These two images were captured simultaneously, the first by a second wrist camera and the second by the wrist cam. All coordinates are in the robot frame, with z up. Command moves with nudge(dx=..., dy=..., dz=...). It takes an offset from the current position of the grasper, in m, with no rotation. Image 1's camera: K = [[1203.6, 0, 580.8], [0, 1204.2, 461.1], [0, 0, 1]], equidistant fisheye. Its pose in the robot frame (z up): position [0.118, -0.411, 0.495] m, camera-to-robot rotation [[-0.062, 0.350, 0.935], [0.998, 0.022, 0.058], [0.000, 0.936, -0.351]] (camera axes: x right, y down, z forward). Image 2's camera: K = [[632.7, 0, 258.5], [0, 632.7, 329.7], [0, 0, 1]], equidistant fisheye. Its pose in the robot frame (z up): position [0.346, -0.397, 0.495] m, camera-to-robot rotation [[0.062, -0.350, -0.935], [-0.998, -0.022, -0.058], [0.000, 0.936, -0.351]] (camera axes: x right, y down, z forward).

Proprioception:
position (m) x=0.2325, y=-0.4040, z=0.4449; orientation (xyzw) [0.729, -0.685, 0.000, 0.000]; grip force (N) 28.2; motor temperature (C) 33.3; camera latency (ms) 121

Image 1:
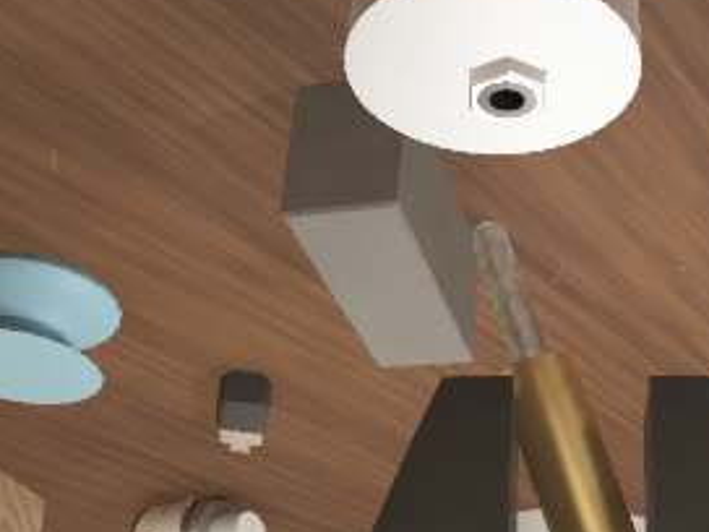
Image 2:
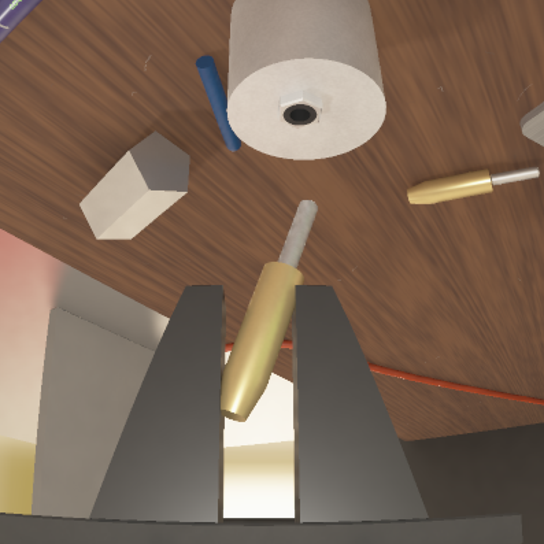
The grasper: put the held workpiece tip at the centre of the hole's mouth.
nudge(dx=0.0038, dy=0.0018, dz=-0.0212)
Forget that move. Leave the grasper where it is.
nudge(dx=0.0000, dy=0.0000, dz=0.0000)
